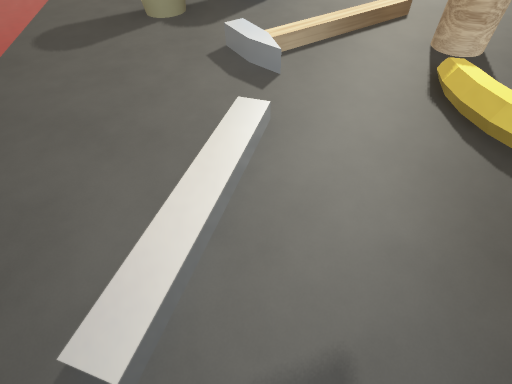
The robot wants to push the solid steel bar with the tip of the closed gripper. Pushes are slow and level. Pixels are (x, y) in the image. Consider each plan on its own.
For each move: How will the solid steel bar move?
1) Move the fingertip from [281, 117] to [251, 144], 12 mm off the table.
It slides along with almost no turn.
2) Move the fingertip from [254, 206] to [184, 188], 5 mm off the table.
It slides, and turns counterclockwise by about 15° (seen from above).
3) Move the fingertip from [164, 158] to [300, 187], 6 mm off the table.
It slides, and turns clockwise by about 40° (seen from above).
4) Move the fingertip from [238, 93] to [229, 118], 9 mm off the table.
It slides along with almost no turn.
